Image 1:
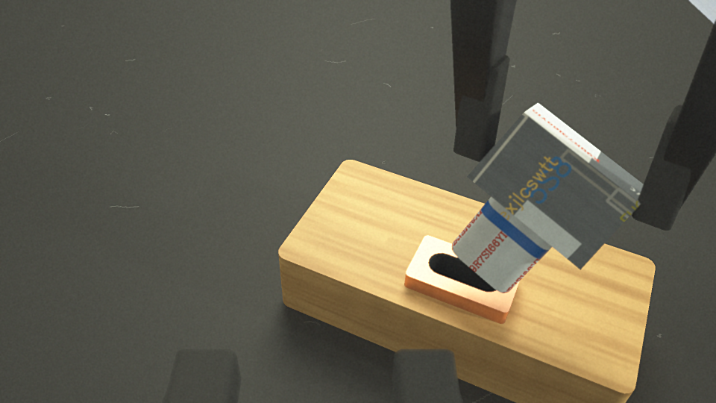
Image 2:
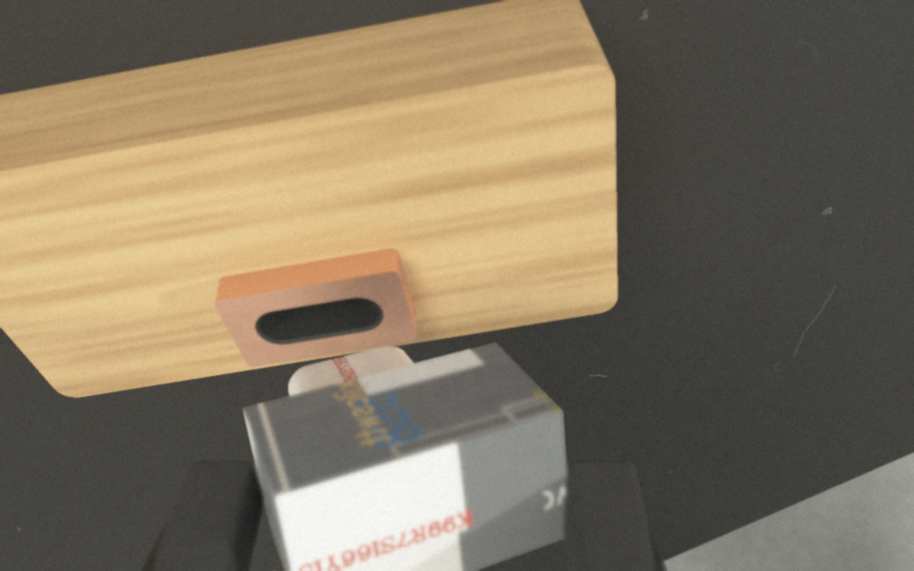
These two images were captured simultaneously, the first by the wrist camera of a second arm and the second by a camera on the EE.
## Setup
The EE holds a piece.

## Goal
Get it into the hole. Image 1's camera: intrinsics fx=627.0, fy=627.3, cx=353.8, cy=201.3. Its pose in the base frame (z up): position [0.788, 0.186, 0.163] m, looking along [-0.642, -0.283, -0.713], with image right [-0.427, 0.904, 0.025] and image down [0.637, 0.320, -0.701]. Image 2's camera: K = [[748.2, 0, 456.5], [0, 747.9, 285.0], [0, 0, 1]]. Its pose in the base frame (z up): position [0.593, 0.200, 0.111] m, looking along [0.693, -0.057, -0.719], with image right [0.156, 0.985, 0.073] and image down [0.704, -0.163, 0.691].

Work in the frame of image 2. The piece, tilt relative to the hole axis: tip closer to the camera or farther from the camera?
Farther
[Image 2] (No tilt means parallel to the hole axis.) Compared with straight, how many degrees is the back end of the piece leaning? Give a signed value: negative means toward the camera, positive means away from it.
-28°
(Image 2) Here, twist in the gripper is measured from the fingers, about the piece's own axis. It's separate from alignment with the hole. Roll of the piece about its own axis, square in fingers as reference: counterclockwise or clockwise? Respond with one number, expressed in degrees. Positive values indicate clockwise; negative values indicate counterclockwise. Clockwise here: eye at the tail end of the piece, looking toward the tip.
-6
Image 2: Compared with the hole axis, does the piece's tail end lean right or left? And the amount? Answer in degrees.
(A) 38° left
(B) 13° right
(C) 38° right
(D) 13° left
B
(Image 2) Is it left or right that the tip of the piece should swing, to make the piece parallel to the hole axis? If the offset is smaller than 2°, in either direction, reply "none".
Right
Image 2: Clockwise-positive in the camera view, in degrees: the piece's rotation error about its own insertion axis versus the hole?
9°
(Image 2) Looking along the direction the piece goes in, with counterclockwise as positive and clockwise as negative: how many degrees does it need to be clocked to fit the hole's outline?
9°
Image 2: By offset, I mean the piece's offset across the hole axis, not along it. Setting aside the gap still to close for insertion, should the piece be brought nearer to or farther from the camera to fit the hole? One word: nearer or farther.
nearer
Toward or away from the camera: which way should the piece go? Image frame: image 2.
Toward the camera
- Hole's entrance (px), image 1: (464, 271)
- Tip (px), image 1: (479, 268)
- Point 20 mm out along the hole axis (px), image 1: (476, 222)
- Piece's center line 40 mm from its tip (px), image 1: (583, 152)
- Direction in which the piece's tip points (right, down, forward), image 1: [-0.50, 0.72, 0.48]
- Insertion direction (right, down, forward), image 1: [-0.02, 0.70, 0.71]
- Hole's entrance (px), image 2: (319, 321)
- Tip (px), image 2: (348, 373)
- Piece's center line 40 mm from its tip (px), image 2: (434, 514)
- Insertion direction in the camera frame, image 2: [-0.07, -0.69, 0.72]
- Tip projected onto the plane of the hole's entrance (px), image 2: (350, 334)
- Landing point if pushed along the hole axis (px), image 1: (473, 287)
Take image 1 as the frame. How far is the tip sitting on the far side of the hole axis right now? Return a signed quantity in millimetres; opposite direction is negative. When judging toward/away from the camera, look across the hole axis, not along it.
-4.5
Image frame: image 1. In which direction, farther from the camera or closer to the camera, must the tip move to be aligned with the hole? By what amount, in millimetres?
Farther, 4.5 mm
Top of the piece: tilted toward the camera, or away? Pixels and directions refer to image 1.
Away
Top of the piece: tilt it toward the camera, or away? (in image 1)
Toward
